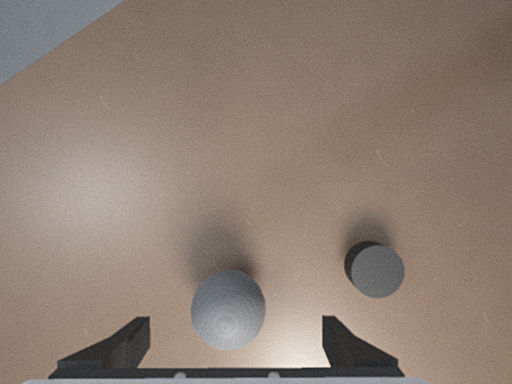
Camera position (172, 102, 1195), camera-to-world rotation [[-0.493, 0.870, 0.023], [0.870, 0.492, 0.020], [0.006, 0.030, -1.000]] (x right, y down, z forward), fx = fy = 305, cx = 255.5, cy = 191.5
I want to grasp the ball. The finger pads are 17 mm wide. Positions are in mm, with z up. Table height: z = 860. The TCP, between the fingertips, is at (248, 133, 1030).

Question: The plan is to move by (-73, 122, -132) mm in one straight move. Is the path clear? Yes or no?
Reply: Yes

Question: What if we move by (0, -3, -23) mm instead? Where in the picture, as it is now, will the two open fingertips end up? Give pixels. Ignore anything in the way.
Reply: (158, 310) and (308, 309)

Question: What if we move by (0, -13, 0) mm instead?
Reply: (129, 319) and (300, 318)
